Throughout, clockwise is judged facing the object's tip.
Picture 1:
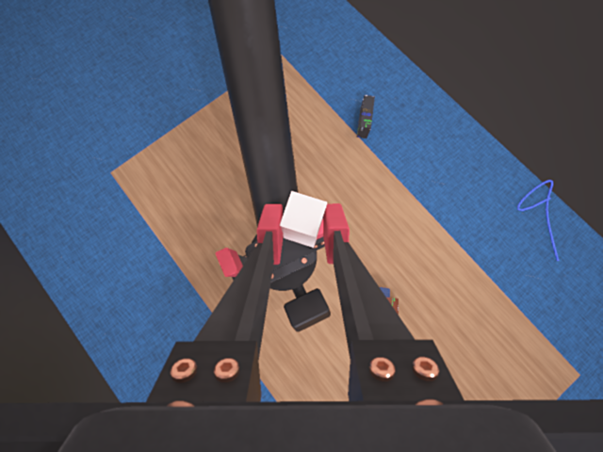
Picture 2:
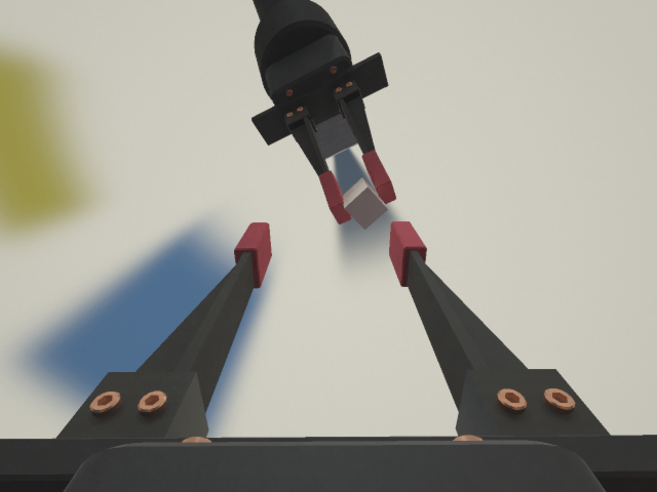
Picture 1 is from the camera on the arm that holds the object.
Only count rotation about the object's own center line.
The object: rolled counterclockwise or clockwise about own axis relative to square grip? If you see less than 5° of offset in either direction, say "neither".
Counterclockwise
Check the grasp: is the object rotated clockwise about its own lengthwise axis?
No
